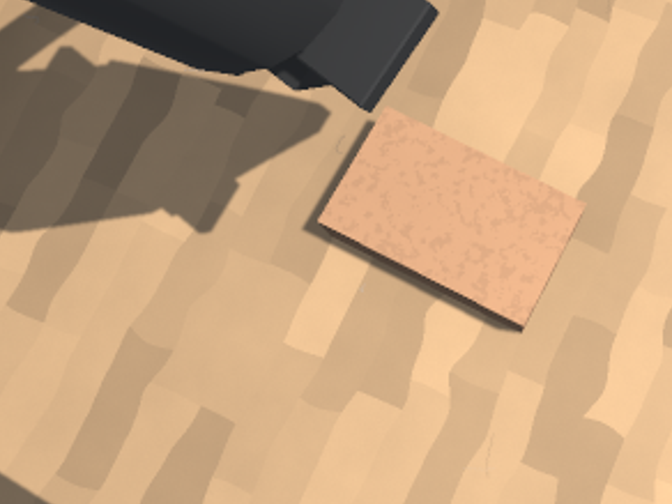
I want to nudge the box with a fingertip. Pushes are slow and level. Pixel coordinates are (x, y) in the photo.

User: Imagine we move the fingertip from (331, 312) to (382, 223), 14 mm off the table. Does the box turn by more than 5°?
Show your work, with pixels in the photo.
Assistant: In the photo, it goes mostly up.
The center of mass is at (454, 220).
The push's line passes left of the center of mass.
Pushing up, left of the center of mass, turns it clockwise.
Answer: Yes
